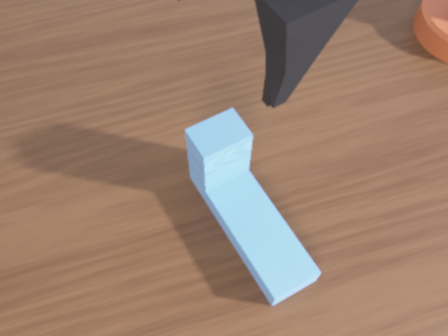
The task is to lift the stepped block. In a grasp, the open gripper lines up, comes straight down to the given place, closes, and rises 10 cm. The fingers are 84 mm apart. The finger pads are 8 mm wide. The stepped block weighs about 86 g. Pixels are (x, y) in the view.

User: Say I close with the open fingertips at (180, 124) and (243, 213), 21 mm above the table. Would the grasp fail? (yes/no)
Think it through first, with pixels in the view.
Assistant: Way in: clear.
The fingers overlap it by 35 mm from their tips.
Width at the pads: 23 mm
Once gripped, the pads press on it head-on.
Weight: about 86 g
Center of mass: (239, 198), 30 mm horizontally from the middle of where it's gripped
The pads can hold that.
Answer: no
